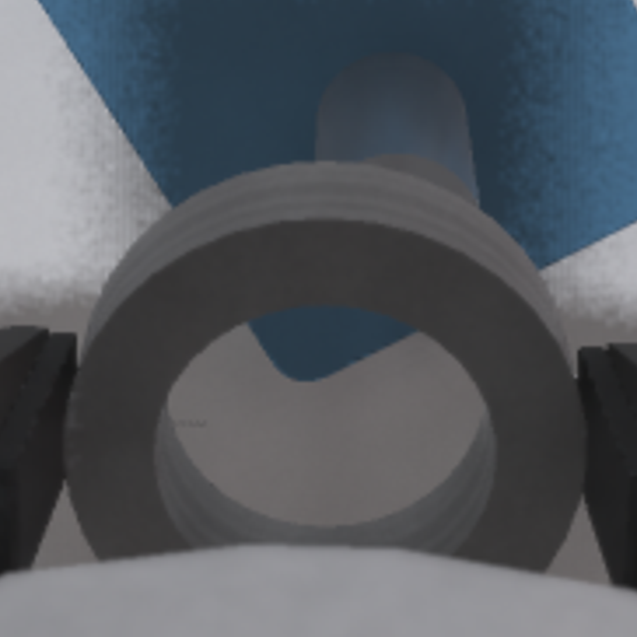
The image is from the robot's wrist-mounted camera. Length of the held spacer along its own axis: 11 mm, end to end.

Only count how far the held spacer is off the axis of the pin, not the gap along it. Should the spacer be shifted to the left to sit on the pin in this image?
No
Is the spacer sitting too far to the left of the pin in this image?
Yes
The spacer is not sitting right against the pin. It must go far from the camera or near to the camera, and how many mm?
Far from the camera, by 4.7 mm.
